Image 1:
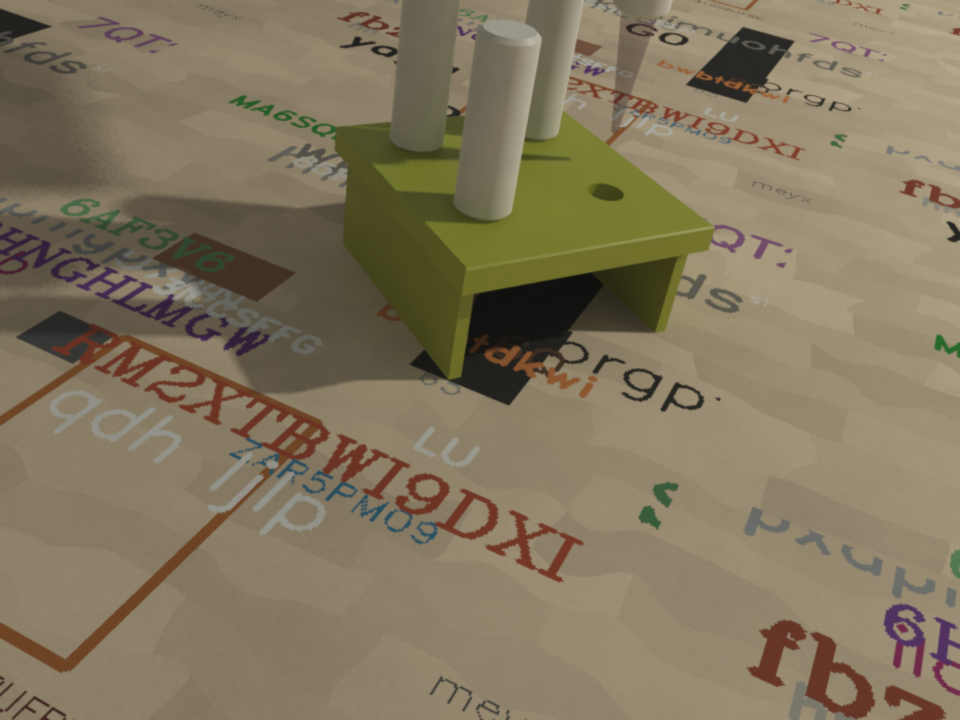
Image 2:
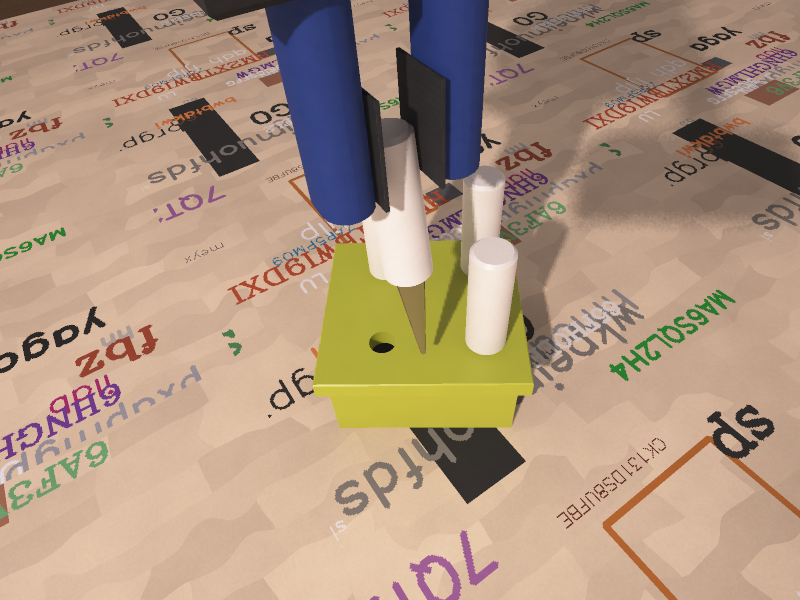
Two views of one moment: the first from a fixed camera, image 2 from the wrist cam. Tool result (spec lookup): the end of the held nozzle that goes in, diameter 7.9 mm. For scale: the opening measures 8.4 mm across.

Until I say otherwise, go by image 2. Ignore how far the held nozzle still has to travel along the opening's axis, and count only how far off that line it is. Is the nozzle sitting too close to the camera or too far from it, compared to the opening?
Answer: Too close

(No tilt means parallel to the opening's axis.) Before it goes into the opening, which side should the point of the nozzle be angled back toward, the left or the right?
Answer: It should be angled back toward the left.

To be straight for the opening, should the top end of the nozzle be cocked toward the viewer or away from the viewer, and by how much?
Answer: Toward the viewer, 6°

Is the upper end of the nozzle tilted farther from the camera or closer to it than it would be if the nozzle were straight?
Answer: farther

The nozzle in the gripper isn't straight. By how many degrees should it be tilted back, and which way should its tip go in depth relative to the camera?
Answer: 6°, tip away from the camera

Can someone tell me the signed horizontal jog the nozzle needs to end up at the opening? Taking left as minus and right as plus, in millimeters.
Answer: -12 mm

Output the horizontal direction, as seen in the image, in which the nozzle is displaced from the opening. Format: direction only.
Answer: right

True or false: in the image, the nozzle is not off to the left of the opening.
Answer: True
